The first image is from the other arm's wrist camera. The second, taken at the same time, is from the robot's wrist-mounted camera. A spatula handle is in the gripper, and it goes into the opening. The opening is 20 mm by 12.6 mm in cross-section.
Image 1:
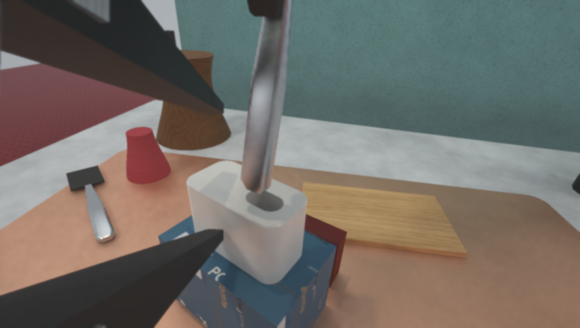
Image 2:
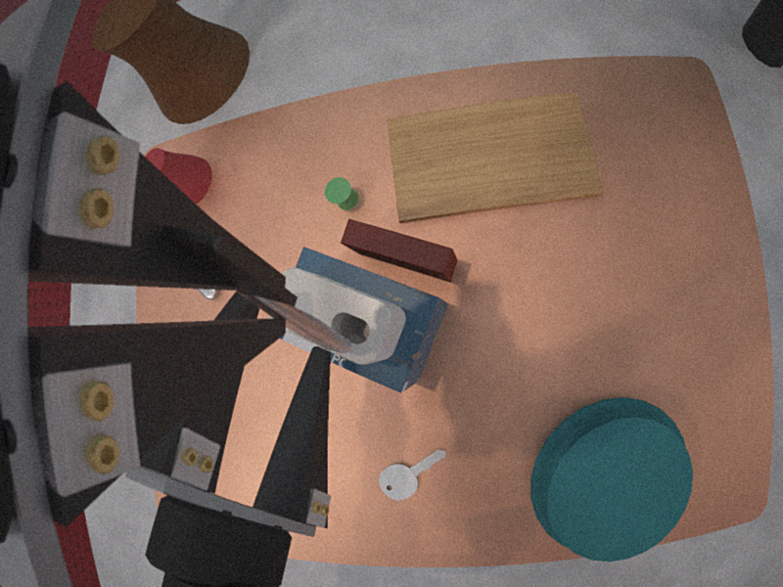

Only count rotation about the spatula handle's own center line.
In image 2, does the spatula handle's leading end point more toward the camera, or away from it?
away
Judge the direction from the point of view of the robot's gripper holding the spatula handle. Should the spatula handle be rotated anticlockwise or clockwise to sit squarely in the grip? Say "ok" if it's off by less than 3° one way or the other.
anticlockwise
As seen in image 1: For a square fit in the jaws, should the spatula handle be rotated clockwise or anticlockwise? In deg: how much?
14° anticlockwise
